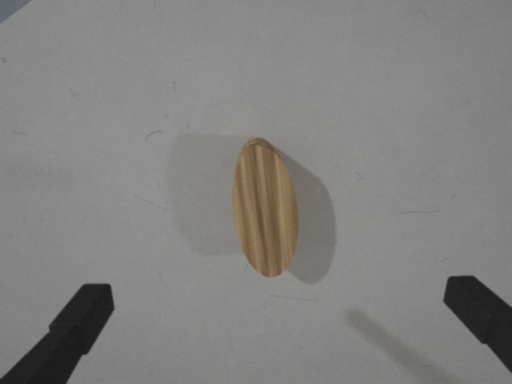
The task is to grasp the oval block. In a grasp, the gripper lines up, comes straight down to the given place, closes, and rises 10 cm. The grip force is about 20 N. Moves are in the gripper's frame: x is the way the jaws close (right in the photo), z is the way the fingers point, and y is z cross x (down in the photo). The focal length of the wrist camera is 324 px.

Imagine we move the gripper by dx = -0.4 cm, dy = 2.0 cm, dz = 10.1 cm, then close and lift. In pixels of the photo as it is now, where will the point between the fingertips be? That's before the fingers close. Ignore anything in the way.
[258, 223]

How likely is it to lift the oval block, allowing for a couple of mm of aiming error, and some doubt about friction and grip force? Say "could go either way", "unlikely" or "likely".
likely
